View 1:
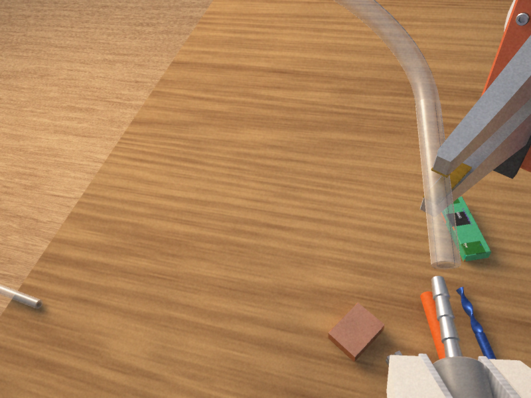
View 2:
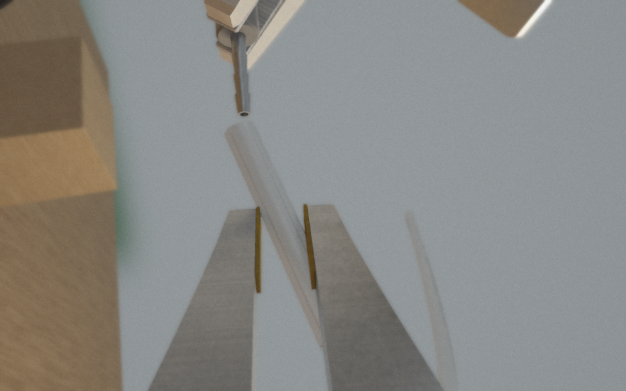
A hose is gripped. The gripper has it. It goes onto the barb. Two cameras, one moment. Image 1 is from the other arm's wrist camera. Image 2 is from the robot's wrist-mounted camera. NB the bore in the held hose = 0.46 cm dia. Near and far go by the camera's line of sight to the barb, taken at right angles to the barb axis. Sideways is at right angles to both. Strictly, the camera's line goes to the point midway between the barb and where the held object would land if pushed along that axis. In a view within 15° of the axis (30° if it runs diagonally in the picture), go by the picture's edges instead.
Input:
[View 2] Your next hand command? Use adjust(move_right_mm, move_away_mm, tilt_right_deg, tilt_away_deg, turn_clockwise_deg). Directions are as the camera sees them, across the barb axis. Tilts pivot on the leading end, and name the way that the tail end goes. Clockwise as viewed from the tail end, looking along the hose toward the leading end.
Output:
adjust(1.6, 3.5, -18, 0, 0)
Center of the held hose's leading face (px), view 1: (446, 265)
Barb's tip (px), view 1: (437, 279)
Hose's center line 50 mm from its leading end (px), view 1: (429, 116)
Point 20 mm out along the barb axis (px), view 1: (425, 222)
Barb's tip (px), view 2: (244, 114)
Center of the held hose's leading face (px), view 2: (238, 128)
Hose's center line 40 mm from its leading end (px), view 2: (307, 277)
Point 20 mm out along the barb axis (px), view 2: (250, 187)
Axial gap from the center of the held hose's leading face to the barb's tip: 5.6 mm
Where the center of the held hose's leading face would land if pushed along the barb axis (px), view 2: (237, 108)
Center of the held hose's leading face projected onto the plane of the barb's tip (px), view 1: (450, 283)
